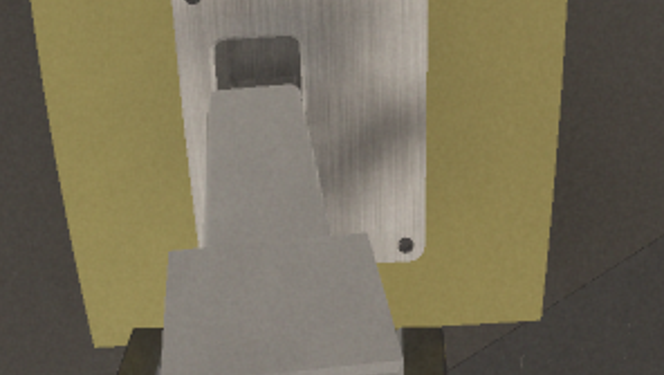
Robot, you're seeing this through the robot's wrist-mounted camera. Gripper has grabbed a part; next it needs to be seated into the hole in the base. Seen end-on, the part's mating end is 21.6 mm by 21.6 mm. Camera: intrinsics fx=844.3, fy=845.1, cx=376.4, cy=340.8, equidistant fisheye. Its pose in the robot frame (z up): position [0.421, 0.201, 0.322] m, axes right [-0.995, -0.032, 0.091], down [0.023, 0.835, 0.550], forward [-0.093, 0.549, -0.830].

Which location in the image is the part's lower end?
[256, 129]
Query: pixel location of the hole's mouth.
[258, 79]
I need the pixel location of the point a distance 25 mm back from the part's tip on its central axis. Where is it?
[260, 179]
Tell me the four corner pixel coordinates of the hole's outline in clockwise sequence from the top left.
[212, 41], [299, 36], [303, 117], [219, 122]
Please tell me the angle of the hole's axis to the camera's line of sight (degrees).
16 degrees
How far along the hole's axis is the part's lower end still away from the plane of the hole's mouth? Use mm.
23.9 mm
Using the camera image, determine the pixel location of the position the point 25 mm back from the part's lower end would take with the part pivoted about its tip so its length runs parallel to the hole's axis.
[251, 168]
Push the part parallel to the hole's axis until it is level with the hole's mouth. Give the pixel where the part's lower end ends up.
[260, 99]
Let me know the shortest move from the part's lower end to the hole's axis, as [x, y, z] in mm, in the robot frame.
[0.3, -5.5, 0.0]
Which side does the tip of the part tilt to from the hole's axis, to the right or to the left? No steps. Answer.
Left
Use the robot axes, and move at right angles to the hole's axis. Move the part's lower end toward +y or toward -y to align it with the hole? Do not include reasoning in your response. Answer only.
-y
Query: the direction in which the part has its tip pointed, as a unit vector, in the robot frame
[0.07, -0.10, -0.99]
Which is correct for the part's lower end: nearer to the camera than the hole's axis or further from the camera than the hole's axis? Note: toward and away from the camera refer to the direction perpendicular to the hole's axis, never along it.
Further
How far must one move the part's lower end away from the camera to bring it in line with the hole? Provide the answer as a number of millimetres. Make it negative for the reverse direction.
-5.4
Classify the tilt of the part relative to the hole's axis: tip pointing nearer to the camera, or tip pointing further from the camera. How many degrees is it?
Nearer, 5 degrees
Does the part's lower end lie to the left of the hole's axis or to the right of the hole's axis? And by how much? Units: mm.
Right, 1.1 mm
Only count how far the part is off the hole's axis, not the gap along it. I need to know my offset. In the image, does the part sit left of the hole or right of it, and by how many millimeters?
Right of it, 1.1 mm
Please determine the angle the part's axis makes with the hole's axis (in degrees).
7 degrees
